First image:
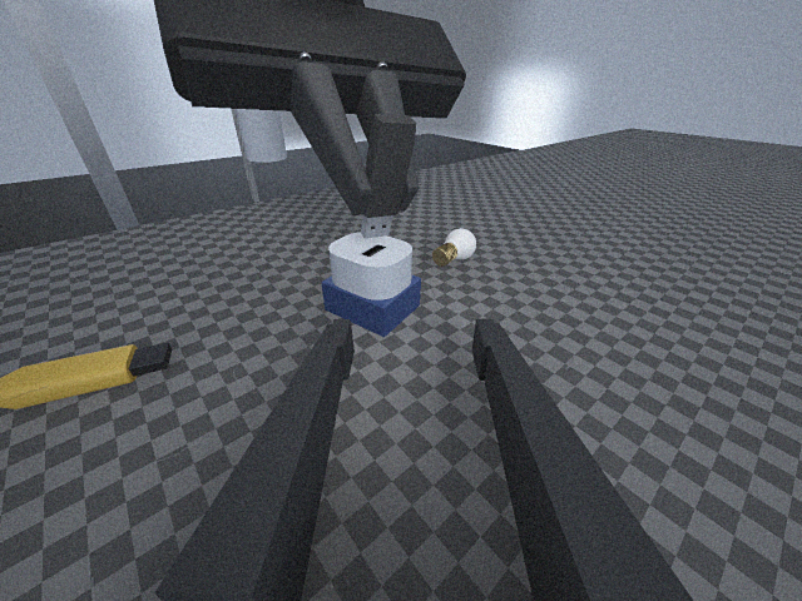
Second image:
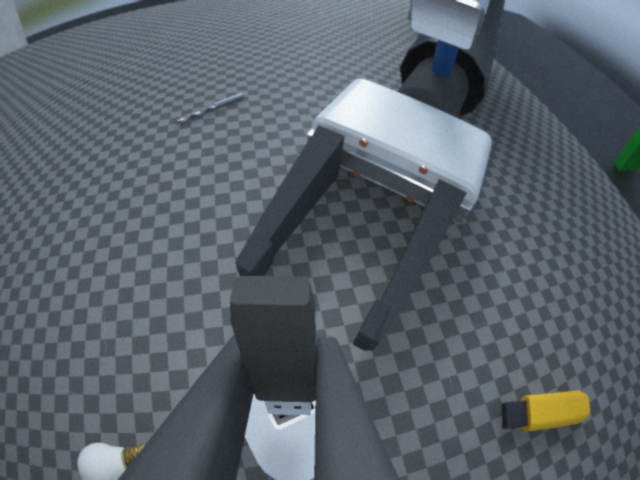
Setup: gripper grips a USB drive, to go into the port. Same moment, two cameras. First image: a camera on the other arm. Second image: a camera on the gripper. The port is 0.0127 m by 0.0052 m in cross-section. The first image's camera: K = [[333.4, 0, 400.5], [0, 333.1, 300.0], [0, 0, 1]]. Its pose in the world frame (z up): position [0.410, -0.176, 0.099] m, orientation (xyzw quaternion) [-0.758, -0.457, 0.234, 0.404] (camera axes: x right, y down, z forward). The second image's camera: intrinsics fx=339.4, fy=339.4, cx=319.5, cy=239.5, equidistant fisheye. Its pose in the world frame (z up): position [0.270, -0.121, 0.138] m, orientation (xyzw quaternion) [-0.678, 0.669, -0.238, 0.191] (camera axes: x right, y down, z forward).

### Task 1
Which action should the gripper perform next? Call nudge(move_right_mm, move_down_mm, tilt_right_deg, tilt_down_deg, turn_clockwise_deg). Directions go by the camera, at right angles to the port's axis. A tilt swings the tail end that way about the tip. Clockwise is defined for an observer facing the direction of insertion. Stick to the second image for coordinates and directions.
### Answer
nudge(0.8, -0.4, 4, 17, -29)
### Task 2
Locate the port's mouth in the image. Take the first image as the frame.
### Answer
(373, 250)
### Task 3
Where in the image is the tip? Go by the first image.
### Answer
(374, 234)
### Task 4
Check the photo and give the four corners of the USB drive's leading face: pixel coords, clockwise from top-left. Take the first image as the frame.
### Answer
(360, 232), (384, 229), (388, 235), (364, 239)
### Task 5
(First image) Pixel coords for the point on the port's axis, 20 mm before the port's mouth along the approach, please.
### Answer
(372, 207)
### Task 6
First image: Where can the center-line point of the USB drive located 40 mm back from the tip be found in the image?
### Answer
(391, 145)
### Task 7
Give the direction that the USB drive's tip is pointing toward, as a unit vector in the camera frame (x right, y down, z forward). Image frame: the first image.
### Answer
[-0.21, 0.66, 0.72]
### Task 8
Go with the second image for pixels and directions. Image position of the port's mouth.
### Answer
(292, 410)
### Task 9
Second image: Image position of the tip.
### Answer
(289, 408)
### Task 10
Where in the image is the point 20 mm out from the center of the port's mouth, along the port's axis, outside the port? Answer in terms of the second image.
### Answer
(292, 401)
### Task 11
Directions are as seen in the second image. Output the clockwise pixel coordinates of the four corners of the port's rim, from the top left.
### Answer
(270, 411), (307, 393), (315, 408), (277, 426)
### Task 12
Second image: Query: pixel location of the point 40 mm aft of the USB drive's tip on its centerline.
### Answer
(275, 322)
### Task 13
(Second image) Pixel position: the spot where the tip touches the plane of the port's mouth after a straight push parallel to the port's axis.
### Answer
(290, 411)
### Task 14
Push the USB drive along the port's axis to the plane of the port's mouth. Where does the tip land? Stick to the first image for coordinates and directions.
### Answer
(375, 249)
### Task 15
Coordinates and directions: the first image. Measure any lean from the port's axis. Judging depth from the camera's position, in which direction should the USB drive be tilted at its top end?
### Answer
Away from the camera's position
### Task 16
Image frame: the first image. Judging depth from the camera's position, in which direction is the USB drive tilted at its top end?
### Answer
Toward the camera's position
